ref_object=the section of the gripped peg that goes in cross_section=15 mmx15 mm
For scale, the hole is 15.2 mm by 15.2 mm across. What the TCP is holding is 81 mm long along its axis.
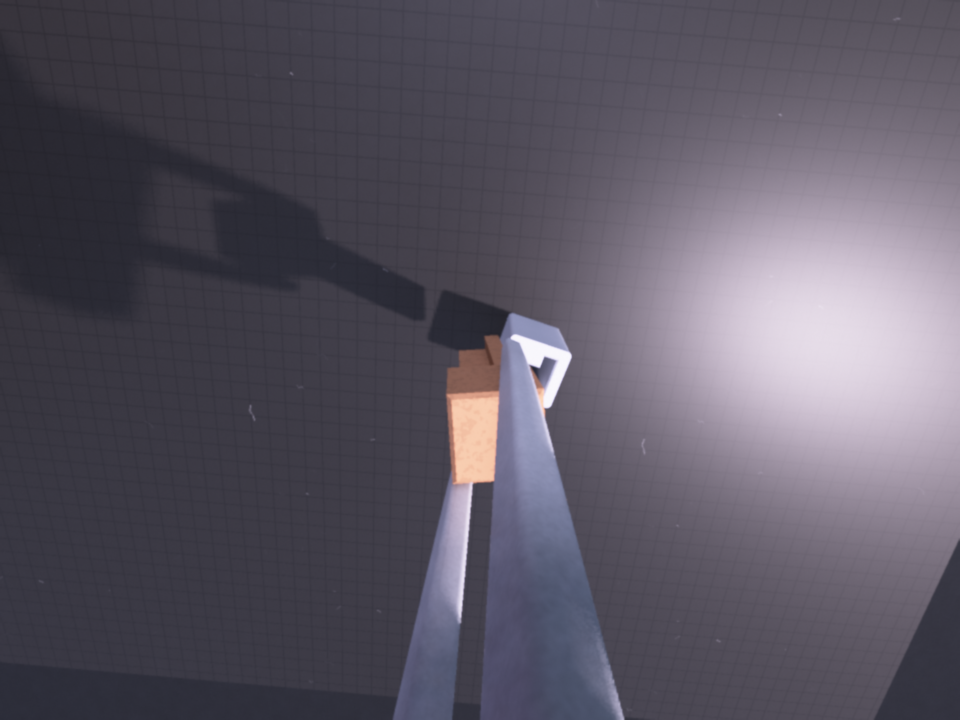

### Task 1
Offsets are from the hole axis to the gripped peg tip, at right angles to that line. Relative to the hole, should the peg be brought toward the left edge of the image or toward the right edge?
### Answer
It should be brought toward the right edge.

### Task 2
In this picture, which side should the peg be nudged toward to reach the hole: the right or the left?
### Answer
It should be nudged toward the right.

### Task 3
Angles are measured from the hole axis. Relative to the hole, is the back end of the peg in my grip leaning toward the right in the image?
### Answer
Yes

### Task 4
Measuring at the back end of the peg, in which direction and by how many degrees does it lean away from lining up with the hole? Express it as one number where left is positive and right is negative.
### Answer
-5°

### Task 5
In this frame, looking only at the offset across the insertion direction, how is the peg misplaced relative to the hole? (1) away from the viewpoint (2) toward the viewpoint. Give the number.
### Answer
2

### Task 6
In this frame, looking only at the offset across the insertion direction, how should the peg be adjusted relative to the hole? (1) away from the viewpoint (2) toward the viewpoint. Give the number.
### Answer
1

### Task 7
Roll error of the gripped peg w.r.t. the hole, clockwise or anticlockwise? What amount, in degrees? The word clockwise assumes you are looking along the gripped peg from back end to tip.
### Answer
21° anticlockwise

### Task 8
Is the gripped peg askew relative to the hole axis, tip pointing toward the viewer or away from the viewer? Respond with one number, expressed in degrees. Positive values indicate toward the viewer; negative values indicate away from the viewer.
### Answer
-5

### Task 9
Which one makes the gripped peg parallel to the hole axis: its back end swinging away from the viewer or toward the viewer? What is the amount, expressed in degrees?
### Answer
5° away

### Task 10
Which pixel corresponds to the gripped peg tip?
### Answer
(478, 355)

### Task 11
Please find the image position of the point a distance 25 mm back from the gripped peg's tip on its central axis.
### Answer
(482, 372)

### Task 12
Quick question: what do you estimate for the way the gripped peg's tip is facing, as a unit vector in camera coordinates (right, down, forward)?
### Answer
[-0.05, -0.23, 0.97]

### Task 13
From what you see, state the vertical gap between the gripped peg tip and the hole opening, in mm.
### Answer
3.5

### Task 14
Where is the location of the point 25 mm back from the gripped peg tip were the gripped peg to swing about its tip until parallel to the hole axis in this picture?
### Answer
(476, 379)

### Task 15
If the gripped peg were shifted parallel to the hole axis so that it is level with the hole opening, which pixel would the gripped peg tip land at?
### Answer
(479, 353)
